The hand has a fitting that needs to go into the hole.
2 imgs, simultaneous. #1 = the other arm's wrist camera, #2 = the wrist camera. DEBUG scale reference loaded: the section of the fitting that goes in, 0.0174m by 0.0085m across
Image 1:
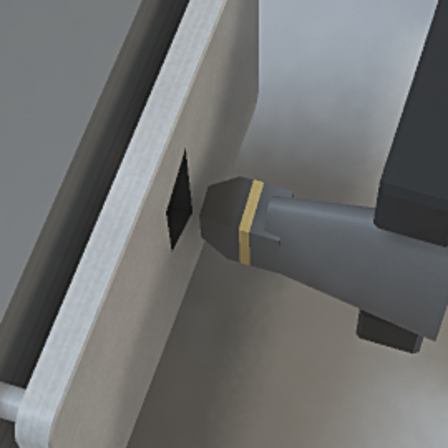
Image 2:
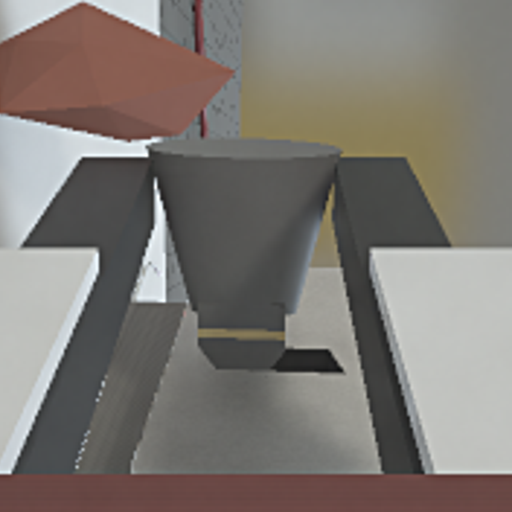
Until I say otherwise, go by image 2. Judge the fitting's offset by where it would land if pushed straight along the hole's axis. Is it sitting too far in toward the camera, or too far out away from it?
Too far in toward the camera

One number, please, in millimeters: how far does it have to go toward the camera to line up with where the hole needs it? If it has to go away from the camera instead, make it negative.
-5.3 mm

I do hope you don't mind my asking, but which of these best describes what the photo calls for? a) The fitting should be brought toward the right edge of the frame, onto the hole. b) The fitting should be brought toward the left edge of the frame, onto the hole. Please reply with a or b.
a

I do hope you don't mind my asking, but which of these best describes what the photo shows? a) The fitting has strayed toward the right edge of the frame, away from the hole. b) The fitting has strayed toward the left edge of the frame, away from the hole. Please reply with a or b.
b

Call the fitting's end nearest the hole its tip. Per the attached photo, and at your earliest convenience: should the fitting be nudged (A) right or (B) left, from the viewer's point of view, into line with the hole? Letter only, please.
A
